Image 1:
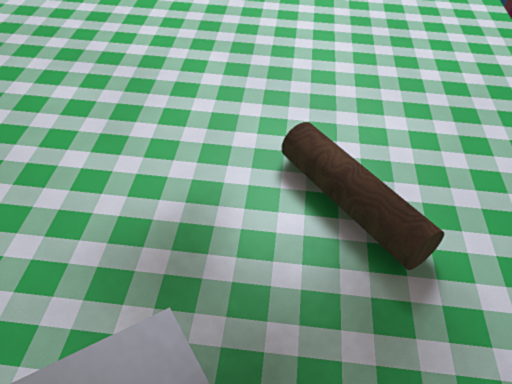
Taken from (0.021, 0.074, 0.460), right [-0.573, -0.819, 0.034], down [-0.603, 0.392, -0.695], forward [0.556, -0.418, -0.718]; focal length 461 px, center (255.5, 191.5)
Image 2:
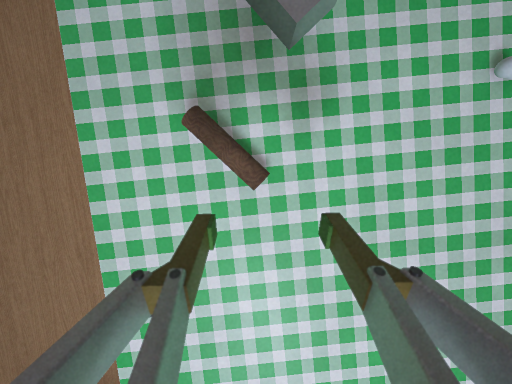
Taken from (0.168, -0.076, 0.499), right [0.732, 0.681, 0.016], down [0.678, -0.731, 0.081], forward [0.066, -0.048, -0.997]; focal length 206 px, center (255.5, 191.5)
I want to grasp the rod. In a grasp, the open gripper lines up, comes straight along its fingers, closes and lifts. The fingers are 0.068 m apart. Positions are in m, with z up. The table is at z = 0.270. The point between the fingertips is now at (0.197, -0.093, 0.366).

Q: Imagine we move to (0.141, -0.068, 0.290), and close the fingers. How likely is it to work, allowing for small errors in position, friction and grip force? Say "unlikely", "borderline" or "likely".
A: unlikely

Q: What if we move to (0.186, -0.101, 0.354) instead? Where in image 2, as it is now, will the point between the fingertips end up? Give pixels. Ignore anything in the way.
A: (248, 217)

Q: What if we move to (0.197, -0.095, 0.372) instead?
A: (267, 228)
